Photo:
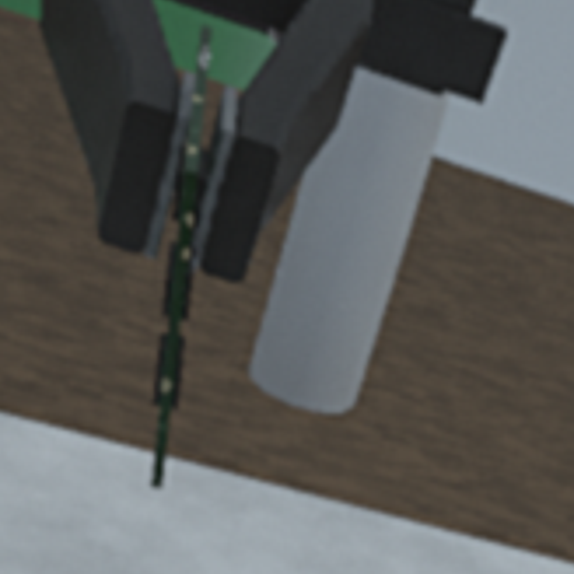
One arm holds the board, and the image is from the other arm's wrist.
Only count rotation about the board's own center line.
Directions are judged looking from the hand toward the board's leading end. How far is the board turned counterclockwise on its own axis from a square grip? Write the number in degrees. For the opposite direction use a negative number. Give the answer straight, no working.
-8
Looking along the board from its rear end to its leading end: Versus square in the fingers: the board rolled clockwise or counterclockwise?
clockwise
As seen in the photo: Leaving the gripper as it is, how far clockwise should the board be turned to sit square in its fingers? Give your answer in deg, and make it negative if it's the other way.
8
